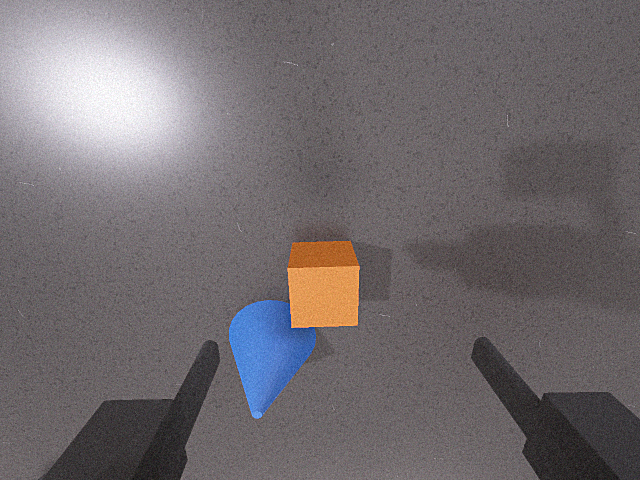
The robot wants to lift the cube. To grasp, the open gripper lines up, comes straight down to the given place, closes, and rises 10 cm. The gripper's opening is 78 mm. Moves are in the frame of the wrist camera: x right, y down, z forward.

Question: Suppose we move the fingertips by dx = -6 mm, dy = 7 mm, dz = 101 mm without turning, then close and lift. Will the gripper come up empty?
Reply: Yes.
